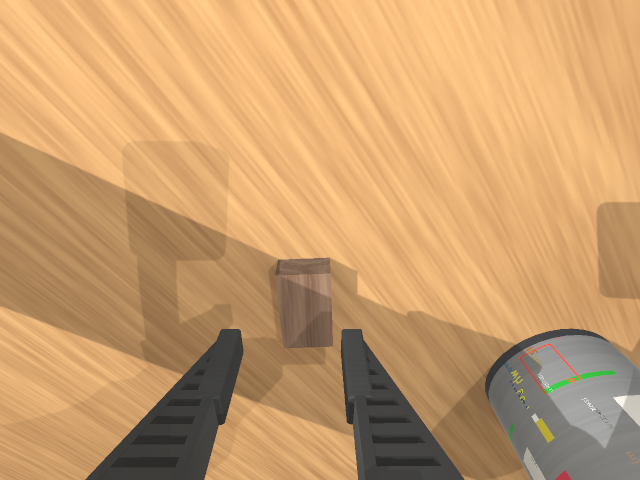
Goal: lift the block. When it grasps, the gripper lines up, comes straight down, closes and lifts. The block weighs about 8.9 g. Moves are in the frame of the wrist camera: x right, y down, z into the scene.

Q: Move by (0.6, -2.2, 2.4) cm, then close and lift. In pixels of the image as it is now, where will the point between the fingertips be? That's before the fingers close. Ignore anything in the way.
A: (308, 278)

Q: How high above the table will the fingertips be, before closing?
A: 0.6 cm

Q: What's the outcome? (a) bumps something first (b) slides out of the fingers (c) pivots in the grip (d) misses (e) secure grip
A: e
